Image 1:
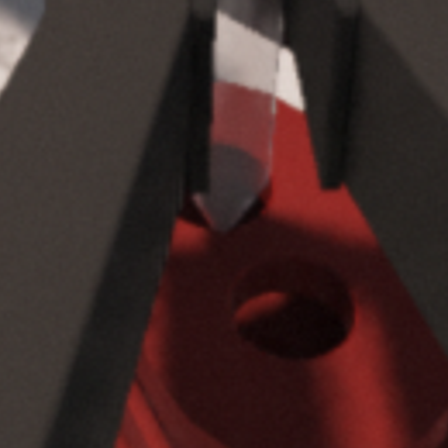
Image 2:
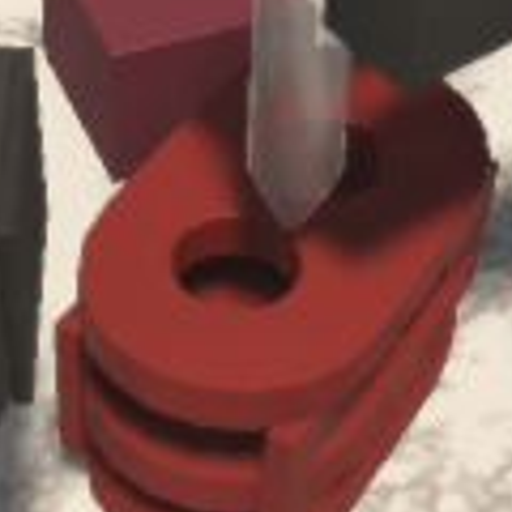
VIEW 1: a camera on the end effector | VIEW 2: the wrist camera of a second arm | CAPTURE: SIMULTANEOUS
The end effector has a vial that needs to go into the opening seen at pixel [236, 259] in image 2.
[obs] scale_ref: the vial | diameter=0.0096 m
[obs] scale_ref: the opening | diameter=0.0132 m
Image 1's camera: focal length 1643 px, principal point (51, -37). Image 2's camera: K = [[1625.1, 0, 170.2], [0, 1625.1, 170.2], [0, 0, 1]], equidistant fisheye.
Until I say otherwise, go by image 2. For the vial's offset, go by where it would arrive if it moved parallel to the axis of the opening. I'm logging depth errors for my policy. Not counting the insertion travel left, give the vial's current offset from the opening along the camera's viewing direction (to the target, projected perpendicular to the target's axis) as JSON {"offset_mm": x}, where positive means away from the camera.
{"offset_mm": 4.8}

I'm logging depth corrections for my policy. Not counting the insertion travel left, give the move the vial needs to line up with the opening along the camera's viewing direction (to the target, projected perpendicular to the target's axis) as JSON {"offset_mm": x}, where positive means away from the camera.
{"offset_mm": -4.8}

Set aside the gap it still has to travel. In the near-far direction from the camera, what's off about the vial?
It's too far from the camera.

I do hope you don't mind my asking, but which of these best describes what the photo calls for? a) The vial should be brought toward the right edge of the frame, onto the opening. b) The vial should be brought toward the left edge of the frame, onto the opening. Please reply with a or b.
b

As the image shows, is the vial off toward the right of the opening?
Yes
